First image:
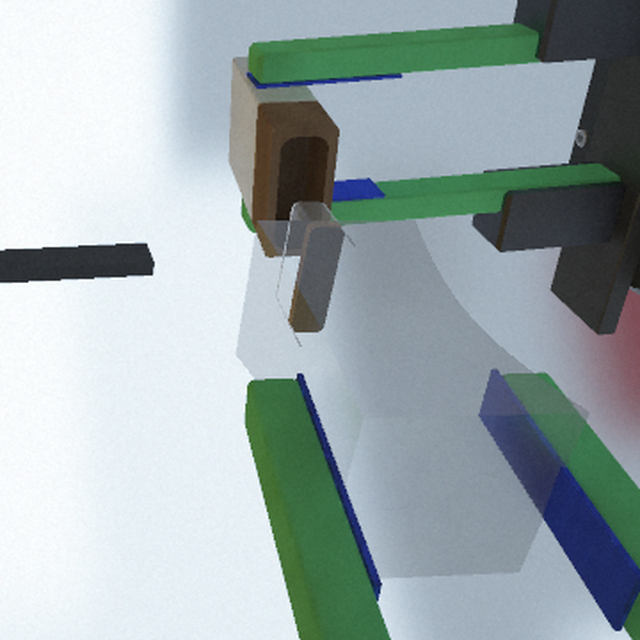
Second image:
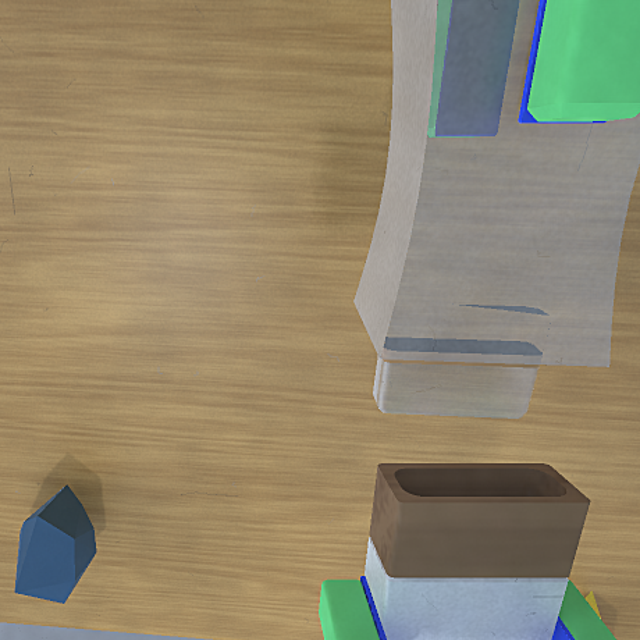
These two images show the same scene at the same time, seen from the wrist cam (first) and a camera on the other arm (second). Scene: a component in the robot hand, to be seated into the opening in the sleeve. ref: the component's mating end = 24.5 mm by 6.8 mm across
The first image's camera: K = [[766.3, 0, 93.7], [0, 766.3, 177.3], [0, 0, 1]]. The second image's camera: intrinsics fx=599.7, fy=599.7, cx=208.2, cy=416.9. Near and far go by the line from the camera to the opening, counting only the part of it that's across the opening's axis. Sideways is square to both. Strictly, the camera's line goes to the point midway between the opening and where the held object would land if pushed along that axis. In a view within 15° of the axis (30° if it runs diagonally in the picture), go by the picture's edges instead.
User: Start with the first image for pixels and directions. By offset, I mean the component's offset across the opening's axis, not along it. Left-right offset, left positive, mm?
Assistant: 6 mm
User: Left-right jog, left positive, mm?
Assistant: -6 mm
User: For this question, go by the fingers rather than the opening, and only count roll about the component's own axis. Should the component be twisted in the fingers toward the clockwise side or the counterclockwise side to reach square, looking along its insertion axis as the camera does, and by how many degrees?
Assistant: the counterclockwise side, 3.6 degrees
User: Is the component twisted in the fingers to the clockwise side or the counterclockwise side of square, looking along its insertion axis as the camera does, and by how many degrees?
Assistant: the clockwise side, 3.6 degrees
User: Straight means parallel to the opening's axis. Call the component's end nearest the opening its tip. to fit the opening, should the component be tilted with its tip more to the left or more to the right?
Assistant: right
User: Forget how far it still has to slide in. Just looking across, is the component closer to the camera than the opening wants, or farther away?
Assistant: farther away
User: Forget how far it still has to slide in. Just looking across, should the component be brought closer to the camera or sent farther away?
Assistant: closer
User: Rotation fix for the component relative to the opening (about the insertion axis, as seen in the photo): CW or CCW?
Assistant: CCW
